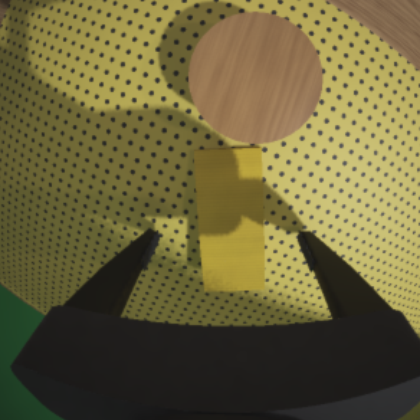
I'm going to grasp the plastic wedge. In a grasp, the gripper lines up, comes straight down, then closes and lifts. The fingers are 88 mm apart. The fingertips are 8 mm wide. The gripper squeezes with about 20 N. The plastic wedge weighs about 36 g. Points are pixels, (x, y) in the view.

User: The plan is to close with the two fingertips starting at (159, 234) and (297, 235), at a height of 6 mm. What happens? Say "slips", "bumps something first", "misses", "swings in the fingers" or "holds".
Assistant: holds
